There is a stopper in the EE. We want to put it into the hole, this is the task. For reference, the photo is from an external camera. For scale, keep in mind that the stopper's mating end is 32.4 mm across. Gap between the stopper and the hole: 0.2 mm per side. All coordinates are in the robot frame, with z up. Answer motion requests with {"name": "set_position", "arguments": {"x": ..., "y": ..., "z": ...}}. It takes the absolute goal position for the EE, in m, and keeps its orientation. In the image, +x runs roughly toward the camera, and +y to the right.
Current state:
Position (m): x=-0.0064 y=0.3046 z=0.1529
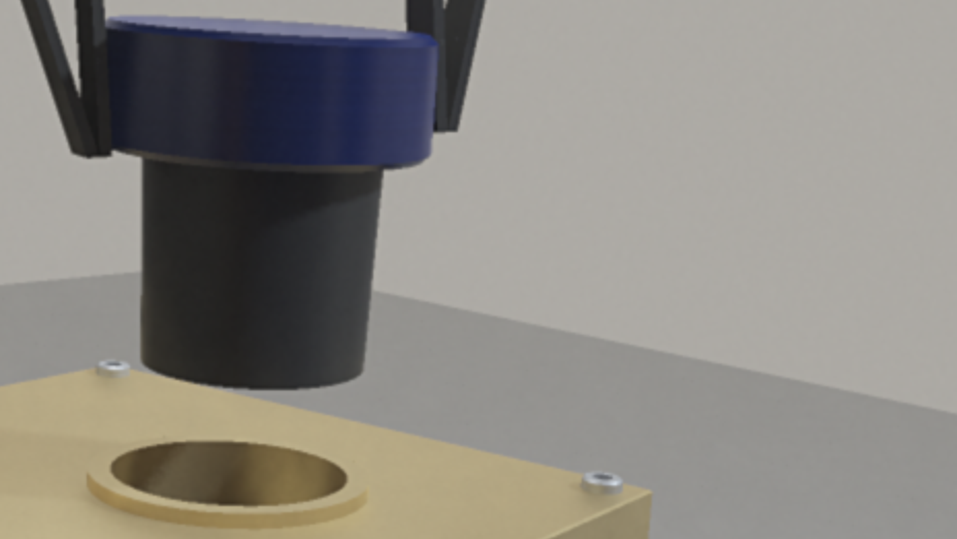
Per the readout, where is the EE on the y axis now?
0.3046

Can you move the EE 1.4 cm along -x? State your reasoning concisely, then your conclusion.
Now at x=-0.0064 y=0.3046 z=0.1529
Move by x=-0.0140 y=0.0000 z=0.0000
x: -0.0064 - 0.0140 = -0.0204
y: 0.3046 + 0.0000 = 0.3046
z: 0.1529 + 0.0000 = 0.1529
Final answer: {"name": "set_position", "arguments": {"x": -0.0204, "y": 0.3046, "z": 0.1529}}

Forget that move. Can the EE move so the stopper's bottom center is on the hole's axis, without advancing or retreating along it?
{"name": "set_position", "arguments": {"x": -0.0055, "y": 0.3024, "z": 0.1529}}
